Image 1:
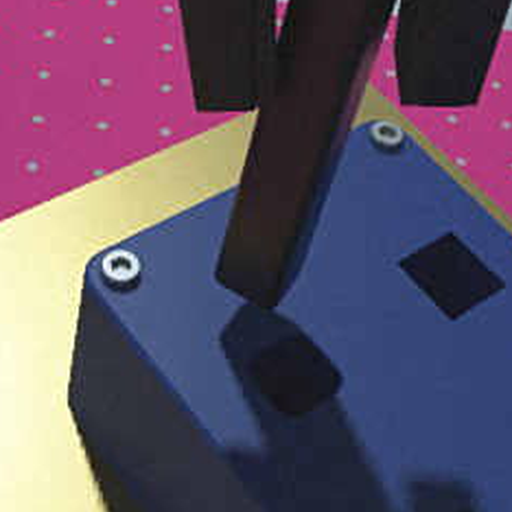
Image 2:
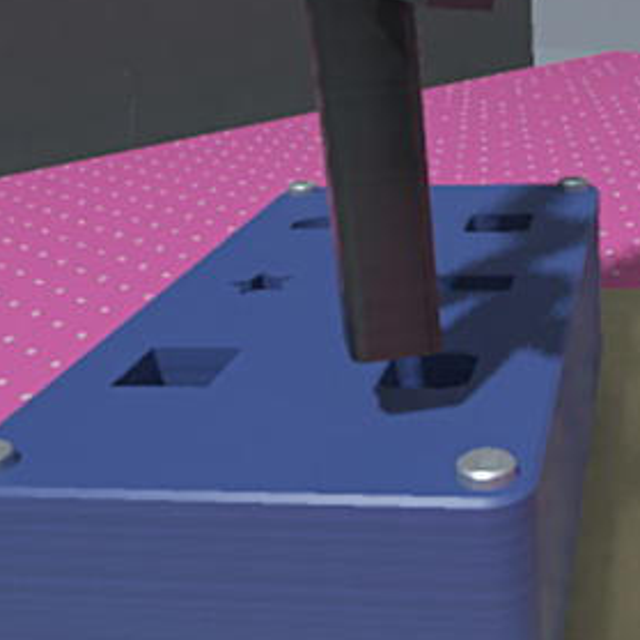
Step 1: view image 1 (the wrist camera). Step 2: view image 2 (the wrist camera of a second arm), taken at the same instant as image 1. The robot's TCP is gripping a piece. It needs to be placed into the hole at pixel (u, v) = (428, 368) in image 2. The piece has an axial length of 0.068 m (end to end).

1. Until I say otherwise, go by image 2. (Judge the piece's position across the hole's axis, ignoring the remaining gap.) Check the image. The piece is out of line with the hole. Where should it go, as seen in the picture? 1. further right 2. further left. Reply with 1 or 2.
1

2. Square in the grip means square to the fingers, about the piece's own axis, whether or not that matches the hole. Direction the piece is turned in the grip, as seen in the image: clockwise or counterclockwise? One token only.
clockwise

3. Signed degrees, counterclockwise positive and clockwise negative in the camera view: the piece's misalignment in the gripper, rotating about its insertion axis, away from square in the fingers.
-31.1°

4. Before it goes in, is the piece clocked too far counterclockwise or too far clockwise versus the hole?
counterclockwise

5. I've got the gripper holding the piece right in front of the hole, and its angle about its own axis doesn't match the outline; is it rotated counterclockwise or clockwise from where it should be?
It's rotated 21.9° counterclockwise from where it should be.

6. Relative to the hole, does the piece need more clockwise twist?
Yes.

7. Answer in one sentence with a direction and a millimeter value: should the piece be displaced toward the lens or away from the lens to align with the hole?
It should be displaced 12.6 mm away from the lens.

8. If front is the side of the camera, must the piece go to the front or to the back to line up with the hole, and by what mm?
To the back, 12.6 mm.
